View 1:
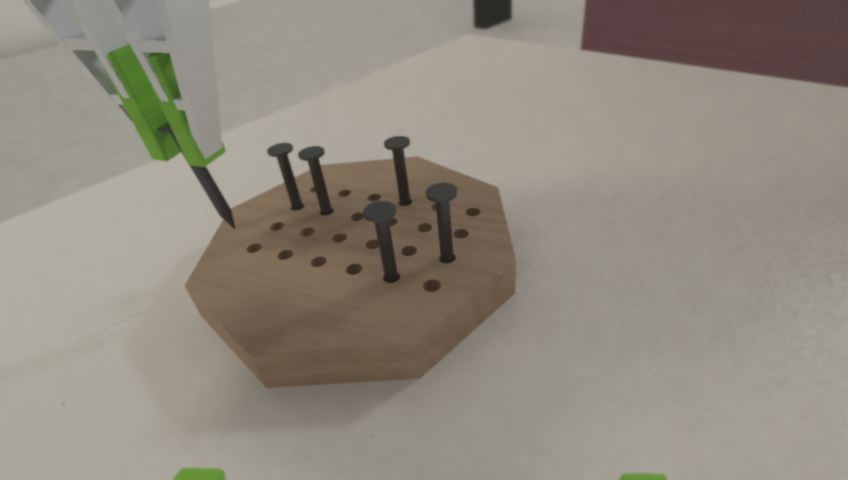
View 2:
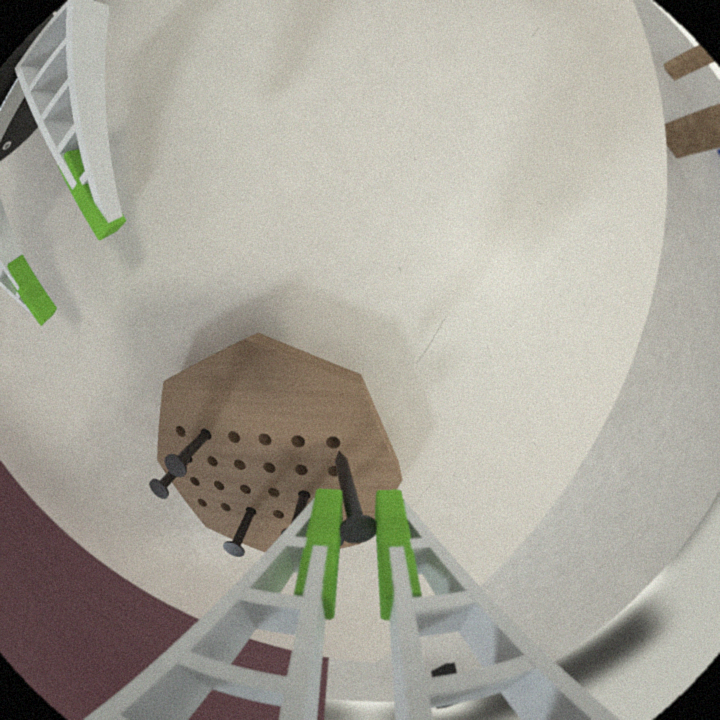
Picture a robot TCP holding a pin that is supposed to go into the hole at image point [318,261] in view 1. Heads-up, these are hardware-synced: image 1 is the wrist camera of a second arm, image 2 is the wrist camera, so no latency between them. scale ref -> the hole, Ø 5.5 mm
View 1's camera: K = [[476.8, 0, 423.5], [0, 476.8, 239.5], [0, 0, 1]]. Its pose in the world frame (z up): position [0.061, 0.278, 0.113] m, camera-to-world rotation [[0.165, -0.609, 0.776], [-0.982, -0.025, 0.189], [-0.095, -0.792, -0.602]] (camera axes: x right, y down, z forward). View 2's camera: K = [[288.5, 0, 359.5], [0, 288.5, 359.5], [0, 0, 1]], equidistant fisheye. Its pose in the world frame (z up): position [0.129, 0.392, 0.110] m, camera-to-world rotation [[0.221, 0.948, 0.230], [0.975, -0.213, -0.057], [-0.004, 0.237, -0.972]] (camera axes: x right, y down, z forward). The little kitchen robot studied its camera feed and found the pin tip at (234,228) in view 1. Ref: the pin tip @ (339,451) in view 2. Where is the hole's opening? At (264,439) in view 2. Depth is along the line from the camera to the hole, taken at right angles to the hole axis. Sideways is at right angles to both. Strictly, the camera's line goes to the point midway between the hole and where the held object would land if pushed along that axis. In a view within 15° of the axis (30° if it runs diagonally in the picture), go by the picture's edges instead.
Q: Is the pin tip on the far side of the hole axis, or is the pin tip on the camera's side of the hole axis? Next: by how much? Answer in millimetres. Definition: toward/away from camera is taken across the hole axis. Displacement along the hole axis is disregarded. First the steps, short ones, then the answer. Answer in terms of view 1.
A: View 1: tip at (234,228), hole at (318,261)
View 2: tip at (339,451), hole at (264,439)
Let g be the gap along the axis, d the offset away from view 1's camera, and s the offset to the right in view 1
s ≈ -22.0 mm
In view 1 it looks 19.1 mm out along the axis: 0.8 g + 0.6 d + 0.05 s = 19.1
In view 2 it looks 23.9 mm across the axis (right is positive): 0.99 d - 0.15 s = 23.9
Solving: g = 9.6 mm, d = 20.8 mm
=> 20.8 mm to the far side
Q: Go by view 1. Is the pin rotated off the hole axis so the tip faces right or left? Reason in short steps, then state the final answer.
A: Tip at (234,228)
20 mm back along its center line: (204,177)
If it were straight, that would be at (213,177)
The difference has a component of 9.1 px left
At about 3.36 px/mm, that's 9.1 / 3.36 = 2.7 mm
Its tail end leans asin(2.7 / 20) = 8° that way, so its tip points right
=> right
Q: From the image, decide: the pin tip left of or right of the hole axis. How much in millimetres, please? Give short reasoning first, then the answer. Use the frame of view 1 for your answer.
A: Tip at (234,228), hole at (318,261)
Gap along the axis ≈ 9.6 mm
Pushed straight in, it lands at (243,250)
Its miss has a component of 66.5 px left
Scale that way ≈ 3.03 px/mm
Offset = 66.5 / 3.03 = 21.9 mm
=> 21.9 mm left
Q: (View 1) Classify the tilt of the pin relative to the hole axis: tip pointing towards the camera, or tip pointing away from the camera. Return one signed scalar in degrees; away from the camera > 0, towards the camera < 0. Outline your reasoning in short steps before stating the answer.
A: Tip at (234,228)
20 mm back along its center line: (204,177)
If it were straight, that would be at (213,177)
The difference has a component of 3.5 px away from the camera
At about 1.34 px/mm, that's 3.5 / 1.34 = 2.6 mm
Its tail end leans asin(2.6 / 20) = 7° that way, so its tip points towards the camera
=> -7
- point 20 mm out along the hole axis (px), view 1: (303,212)
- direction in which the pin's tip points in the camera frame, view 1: [0.27, 0.80, 0.53]
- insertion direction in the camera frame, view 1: [0.10, 0.79, 0.60]
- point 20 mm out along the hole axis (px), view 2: (247,467)
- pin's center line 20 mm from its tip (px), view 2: (347,486)
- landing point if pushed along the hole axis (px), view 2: (340,438)
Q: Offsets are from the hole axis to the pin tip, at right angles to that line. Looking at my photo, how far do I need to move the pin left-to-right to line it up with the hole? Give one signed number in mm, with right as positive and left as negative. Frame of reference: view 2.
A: -27.2 mm
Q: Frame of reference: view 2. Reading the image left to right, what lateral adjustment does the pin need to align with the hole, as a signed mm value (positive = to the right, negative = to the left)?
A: -27.2 mm
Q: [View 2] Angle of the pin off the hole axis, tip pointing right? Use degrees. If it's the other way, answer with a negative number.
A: -10
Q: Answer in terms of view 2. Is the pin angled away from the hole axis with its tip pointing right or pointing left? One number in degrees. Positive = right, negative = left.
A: -10
